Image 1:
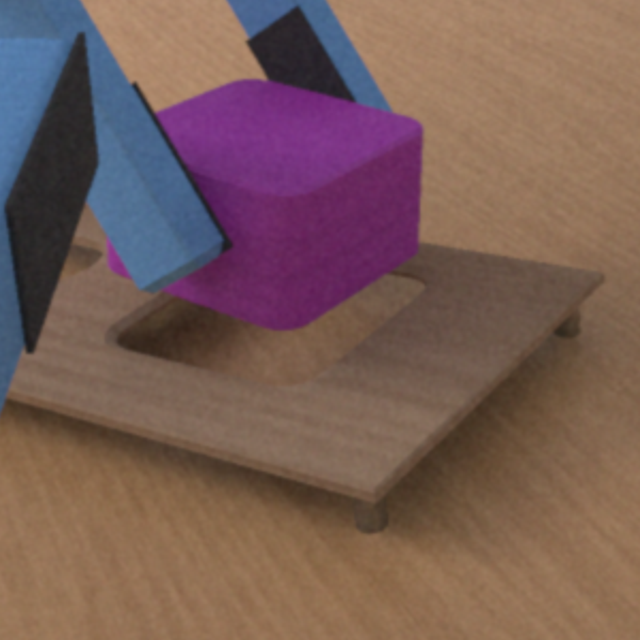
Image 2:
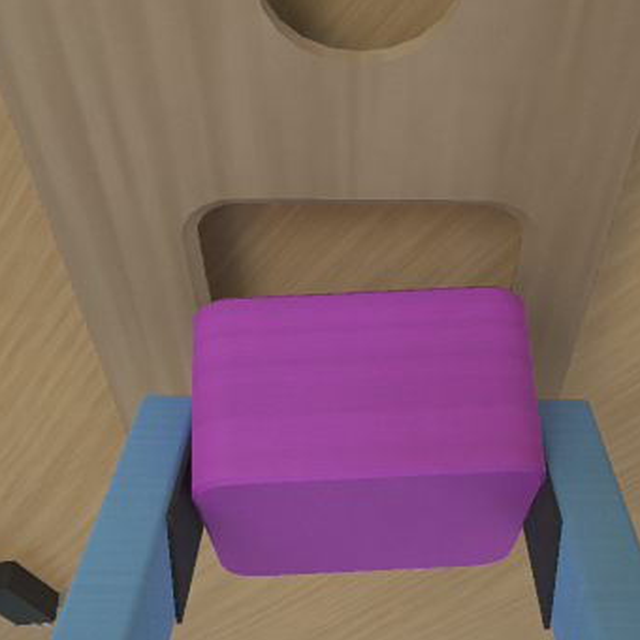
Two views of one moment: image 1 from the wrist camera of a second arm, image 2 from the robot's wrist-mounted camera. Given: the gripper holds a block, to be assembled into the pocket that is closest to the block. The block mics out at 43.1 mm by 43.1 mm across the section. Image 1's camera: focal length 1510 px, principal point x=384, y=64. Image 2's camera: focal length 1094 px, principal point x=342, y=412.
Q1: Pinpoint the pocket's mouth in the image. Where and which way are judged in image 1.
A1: x=272, y=305

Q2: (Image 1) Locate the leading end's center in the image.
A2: x=265, y=258

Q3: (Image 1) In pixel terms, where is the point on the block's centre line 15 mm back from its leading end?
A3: x=266, y=181

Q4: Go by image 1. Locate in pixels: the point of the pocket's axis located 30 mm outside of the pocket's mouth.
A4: x=250, y=152

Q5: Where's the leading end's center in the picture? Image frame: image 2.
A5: x=358, y=363

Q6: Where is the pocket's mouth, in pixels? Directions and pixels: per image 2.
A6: x=359, y=309

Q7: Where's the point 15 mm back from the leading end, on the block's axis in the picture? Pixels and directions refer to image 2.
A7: x=363, y=461

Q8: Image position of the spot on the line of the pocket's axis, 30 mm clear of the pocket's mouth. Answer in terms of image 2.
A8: x=356, y=492

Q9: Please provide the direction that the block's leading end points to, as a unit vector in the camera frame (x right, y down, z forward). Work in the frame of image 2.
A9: [-0.05, -0.92, 0.39]

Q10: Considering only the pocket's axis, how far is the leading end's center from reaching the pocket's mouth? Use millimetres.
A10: 9 mm

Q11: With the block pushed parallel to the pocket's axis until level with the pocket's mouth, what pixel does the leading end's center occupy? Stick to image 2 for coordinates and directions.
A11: x=358, y=309

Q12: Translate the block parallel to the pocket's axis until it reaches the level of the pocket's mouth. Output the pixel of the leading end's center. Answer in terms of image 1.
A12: x=272, y=306

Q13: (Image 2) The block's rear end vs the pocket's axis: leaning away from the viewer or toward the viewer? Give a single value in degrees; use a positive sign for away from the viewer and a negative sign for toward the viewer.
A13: 7.3

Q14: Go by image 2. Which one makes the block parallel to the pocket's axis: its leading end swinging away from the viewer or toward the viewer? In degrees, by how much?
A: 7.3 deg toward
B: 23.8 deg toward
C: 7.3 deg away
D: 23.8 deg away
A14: C

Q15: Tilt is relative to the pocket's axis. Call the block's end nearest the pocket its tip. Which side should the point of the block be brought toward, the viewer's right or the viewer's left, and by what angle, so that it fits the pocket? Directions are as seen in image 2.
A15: The viewer's right, 3.8°

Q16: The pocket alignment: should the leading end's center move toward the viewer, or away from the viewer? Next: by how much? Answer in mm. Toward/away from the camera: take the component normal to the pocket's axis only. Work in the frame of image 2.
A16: 0 mm

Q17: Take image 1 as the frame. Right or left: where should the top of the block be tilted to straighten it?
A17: left

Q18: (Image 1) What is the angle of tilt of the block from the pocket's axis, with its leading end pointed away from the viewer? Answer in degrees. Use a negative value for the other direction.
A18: 2.0

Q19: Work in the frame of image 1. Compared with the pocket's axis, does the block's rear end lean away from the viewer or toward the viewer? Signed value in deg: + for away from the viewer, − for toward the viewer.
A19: -2.0
